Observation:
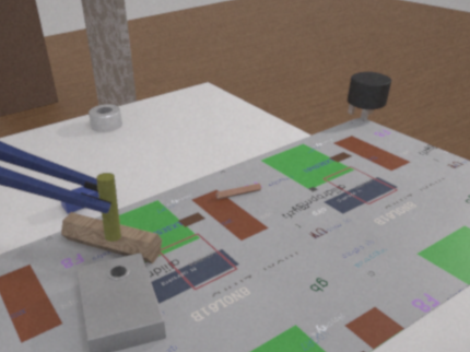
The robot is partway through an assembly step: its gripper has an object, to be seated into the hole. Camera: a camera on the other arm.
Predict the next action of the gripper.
Tilt the object's top 3° to the left and 2° nearer to the camera, pivoting on its lower end. Shift the object 0.7 mm to the left. Then slide it straight in.
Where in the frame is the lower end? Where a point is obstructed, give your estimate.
[113, 236]
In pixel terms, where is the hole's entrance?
[118, 271]
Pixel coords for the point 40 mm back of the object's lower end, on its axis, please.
[106, 183]
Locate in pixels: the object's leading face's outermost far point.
[112, 232]
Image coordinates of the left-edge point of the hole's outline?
[110, 273]
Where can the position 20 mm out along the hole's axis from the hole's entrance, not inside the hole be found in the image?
[114, 249]
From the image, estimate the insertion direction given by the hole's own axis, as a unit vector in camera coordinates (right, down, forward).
[0.06, 0.79, 0.61]
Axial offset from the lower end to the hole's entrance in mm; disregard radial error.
30.9 mm
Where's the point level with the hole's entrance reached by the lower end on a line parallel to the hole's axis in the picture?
[119, 271]
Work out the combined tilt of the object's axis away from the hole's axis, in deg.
4°
